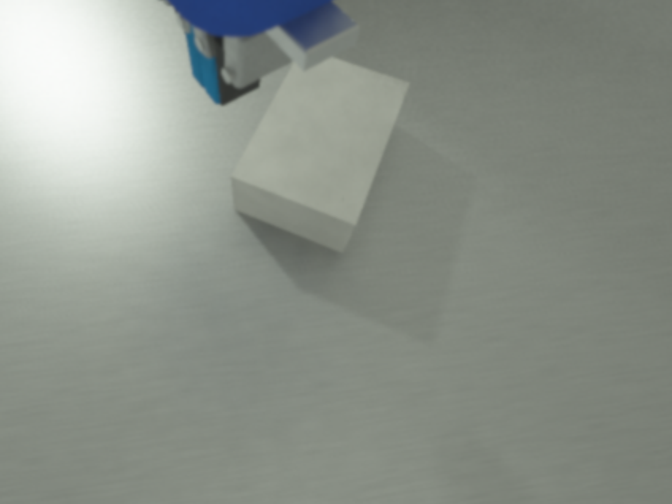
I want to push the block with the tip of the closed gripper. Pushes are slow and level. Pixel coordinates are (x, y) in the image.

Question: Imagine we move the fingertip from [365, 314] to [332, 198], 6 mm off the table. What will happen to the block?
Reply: It slides along with almost no turn.
